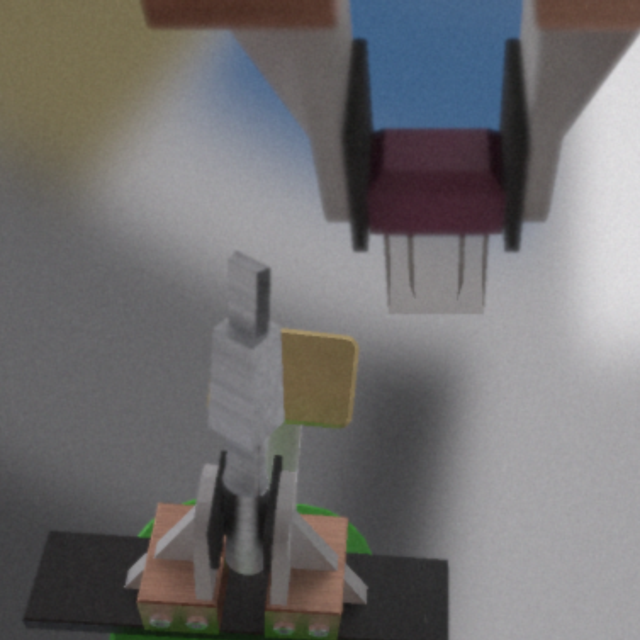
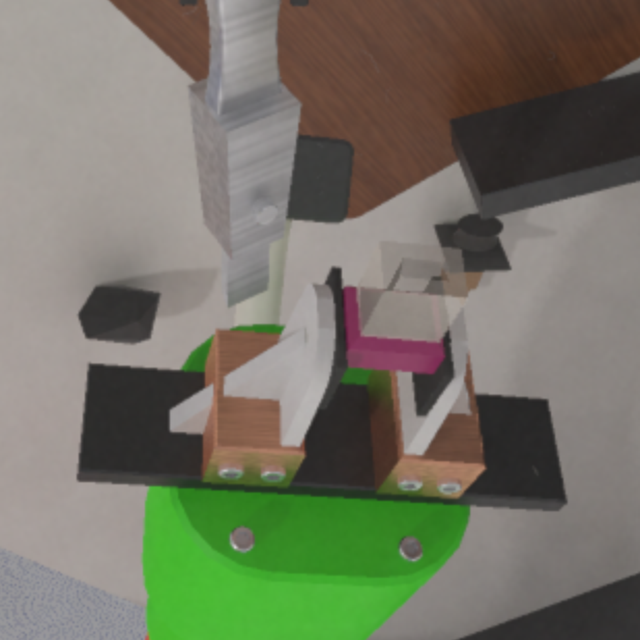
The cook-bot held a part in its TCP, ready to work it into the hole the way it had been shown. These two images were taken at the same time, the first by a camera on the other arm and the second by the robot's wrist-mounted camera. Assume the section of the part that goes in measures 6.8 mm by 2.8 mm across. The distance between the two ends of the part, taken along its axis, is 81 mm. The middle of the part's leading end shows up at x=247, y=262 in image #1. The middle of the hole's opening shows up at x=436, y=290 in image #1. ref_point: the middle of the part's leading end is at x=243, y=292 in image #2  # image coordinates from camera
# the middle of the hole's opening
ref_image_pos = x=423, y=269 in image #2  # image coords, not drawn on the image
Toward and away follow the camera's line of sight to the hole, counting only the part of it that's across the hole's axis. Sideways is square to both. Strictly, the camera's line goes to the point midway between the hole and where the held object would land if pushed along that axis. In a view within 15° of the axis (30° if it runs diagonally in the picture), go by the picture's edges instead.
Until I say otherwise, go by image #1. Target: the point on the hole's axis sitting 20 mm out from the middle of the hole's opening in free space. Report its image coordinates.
x=436, y=376
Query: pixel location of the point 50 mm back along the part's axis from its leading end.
x=246, y=468
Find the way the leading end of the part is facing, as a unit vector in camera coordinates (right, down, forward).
[0.16, -0.69, -0.71]
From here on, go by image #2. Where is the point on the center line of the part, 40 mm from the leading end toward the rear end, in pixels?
x=243, y=74
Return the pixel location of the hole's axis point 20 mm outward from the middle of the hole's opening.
x=466, y=192
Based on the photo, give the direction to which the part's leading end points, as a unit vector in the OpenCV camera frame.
[-0.01, 0.69, 0.72]
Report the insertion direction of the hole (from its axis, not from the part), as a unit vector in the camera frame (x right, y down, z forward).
[-0.17, 0.58, 0.79]
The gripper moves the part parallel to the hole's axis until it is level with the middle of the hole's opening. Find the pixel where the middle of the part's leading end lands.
x=239, y=304
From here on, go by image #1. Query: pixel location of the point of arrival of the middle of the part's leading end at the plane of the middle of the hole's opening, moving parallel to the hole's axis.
x=243, y=245
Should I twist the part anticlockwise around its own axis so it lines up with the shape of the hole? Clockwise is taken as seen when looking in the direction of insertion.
no
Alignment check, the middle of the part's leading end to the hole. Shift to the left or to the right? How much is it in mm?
right, 27.2 mm
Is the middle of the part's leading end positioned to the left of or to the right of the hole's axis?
left
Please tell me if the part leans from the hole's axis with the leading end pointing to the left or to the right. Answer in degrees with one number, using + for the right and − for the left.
10
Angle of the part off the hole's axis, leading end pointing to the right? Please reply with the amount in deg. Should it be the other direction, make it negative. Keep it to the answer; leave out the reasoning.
10
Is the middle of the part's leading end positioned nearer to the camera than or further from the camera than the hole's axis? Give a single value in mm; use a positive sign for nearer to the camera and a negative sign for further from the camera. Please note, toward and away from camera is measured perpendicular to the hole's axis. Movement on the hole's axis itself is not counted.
-13.8
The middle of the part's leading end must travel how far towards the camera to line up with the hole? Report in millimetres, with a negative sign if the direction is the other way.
13.8
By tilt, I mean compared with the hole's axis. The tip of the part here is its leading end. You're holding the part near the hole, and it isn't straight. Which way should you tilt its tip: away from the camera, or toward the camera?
toward
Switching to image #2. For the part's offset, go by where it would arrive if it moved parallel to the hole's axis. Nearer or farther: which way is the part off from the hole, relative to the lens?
Nearer
